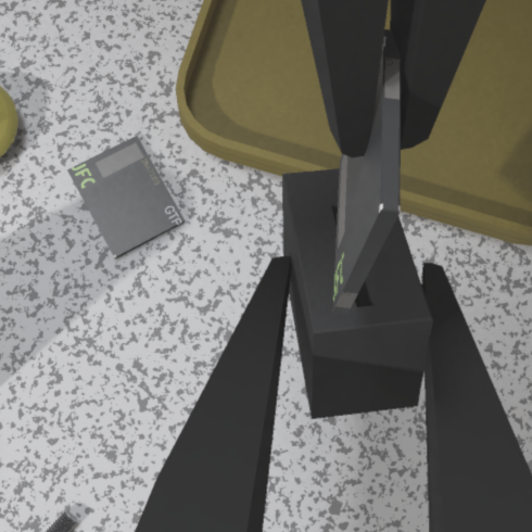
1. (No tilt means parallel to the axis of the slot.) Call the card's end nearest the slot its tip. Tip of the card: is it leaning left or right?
Left.
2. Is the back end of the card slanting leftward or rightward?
It slants rightward.
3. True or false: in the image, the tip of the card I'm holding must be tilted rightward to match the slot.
True
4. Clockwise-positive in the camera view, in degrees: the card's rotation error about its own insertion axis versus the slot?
11°
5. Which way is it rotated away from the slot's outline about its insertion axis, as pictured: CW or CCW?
CW
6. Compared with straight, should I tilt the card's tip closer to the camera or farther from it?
Closer to the camera.
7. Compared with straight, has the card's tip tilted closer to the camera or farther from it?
Farther from the camera.
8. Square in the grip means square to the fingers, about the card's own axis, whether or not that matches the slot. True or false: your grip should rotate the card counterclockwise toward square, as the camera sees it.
True
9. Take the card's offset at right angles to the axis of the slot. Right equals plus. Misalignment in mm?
-1.4 mm
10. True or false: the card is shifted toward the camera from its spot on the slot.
True
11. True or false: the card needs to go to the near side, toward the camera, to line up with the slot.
False
